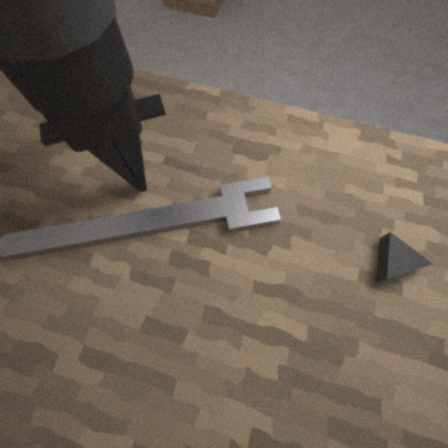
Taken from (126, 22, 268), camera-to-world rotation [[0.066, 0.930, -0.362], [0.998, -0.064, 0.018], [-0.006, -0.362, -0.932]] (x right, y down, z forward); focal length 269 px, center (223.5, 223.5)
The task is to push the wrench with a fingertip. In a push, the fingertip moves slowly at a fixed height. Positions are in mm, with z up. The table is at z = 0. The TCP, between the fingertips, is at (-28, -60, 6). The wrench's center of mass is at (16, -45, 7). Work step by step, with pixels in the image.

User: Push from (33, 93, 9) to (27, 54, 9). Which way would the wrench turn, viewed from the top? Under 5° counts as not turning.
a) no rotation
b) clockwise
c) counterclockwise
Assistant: Center of mass: (155, 221)
Path: (288, 226) to (250, 224)
Looking along the push, its line passes 4 mm right of the center of mass.
That leaves almost no lever to turn it.
Answer: a
